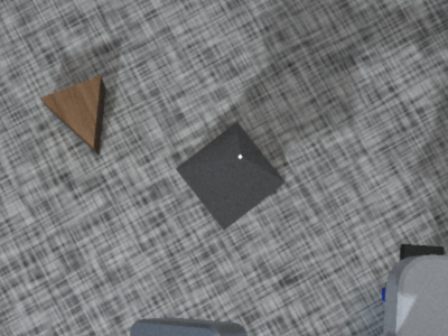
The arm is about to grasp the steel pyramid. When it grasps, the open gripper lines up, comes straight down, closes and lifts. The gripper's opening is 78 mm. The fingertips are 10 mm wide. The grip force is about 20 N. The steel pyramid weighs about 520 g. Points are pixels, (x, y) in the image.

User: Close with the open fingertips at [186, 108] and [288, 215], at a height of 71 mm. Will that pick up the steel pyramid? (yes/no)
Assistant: yes
